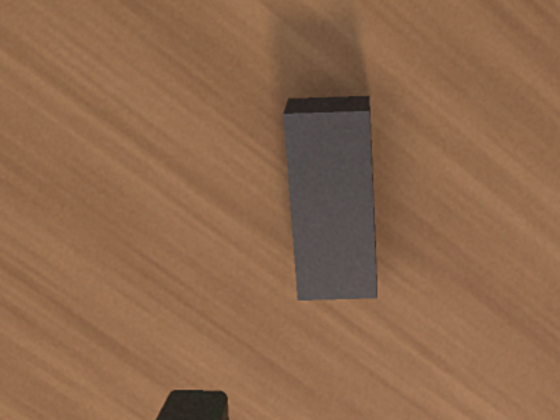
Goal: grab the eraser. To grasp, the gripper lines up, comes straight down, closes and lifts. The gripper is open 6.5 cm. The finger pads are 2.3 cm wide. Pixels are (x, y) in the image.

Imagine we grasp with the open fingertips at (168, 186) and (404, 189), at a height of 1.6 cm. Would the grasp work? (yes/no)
no
